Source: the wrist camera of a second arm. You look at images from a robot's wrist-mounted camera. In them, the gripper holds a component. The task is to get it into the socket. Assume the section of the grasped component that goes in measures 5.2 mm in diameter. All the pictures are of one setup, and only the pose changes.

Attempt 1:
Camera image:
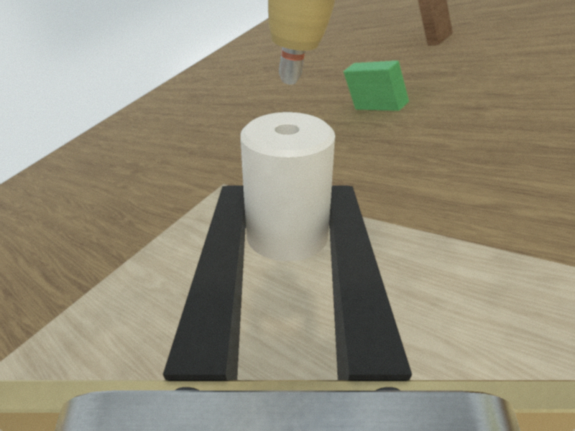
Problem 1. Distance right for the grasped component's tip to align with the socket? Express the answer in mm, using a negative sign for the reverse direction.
-0.4

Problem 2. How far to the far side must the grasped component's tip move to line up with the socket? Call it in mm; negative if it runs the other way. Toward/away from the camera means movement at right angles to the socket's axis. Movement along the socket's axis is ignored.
-3.1

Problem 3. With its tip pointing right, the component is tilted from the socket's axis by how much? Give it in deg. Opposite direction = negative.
-8

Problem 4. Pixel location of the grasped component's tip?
(288, 81)

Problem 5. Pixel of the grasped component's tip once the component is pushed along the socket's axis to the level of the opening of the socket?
(288, 123)

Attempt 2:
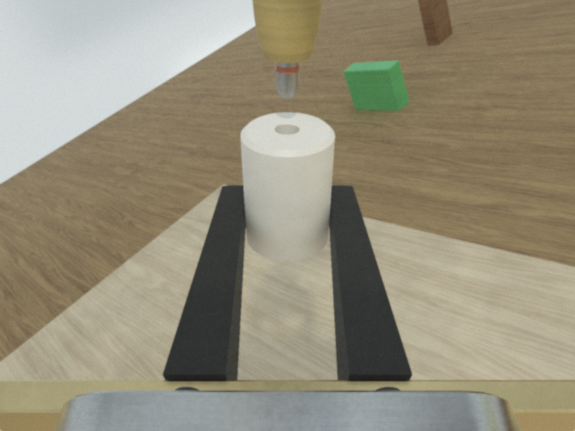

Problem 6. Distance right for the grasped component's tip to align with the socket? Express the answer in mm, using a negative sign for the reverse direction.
0.0

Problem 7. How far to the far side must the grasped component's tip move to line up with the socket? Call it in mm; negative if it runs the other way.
0.0

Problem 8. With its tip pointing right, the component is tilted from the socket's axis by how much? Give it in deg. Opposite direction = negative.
0

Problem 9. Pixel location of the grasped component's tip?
(287, 95)

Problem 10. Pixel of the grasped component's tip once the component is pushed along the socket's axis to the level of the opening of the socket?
(287, 128)
